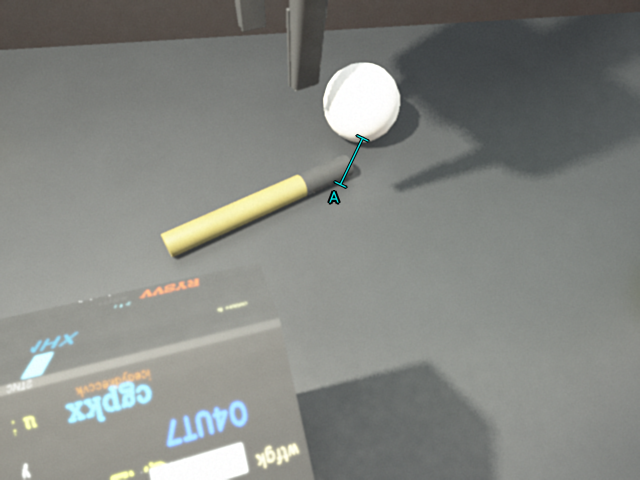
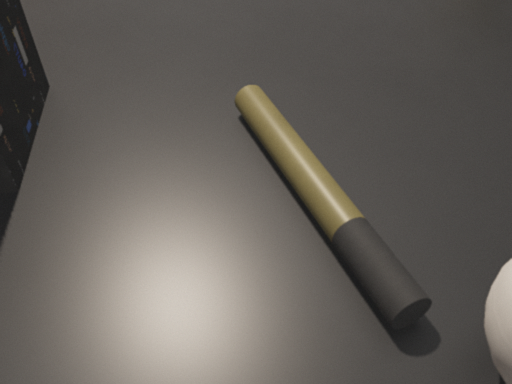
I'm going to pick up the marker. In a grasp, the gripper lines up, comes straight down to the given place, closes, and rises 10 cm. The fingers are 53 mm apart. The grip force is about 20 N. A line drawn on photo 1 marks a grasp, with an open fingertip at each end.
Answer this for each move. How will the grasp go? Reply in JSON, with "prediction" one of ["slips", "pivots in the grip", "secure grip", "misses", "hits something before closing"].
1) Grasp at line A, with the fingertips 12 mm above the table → {"prediction": "hits something before closing"}
